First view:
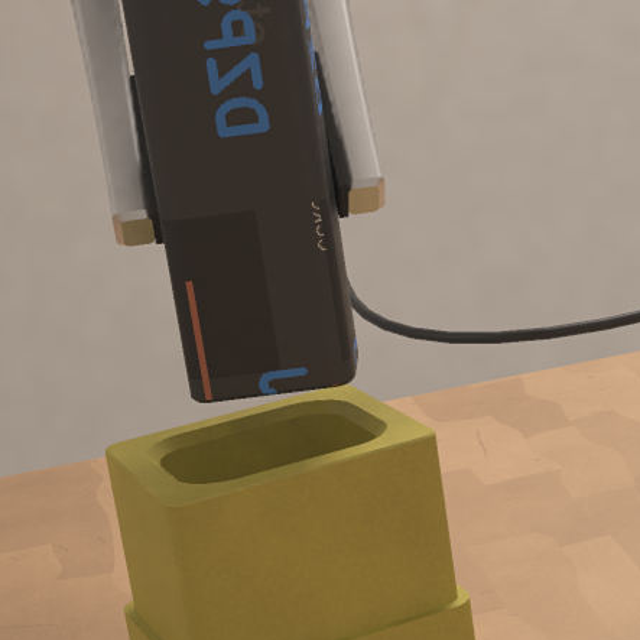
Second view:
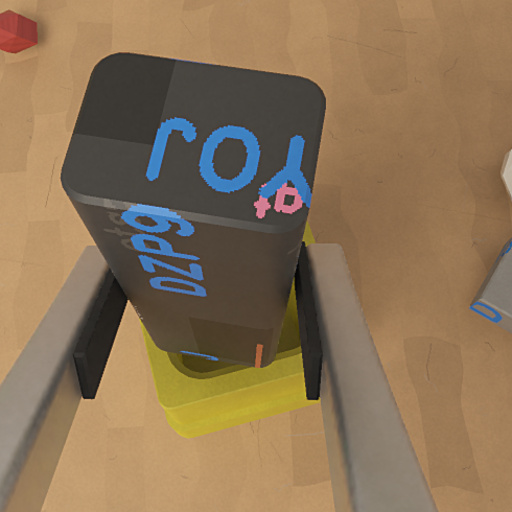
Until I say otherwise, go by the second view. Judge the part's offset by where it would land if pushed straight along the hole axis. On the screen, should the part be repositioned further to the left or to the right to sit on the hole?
It should be repositioned further to the right.

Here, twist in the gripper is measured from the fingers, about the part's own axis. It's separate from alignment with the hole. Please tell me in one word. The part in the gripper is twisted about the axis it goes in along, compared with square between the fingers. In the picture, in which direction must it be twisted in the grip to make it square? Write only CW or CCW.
CCW

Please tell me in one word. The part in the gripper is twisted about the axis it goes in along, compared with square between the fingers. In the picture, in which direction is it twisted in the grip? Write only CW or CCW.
CW

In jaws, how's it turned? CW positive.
+10°

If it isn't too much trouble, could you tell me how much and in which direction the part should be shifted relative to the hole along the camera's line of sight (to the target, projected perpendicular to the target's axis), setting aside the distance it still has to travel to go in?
4.9 mm away from the camera

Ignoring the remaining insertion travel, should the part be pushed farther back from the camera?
Yes.

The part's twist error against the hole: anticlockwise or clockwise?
The twist error is clockwise.

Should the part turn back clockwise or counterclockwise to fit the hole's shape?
counterclockwise
